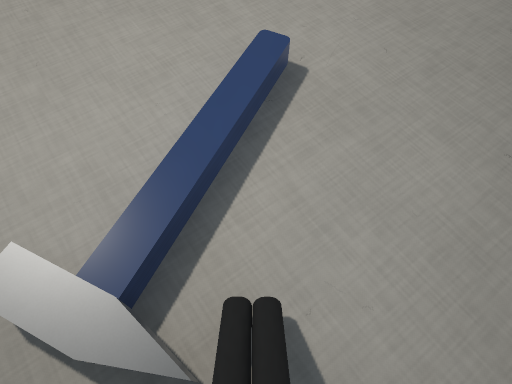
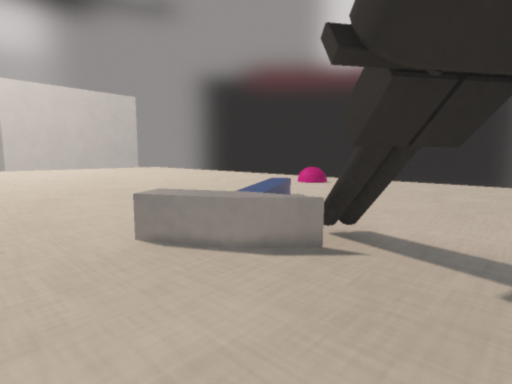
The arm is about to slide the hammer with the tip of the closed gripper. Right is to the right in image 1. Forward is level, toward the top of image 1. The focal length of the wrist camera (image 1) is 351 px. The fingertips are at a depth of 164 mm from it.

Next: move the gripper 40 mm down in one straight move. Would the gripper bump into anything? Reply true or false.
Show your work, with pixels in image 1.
Path of the gripper's tip: [252, 304] to [252, 321]
Height above the table: 8 mm to -32 mm
After 6 mm, a finger hits the table at [240, 319].
Answer: true
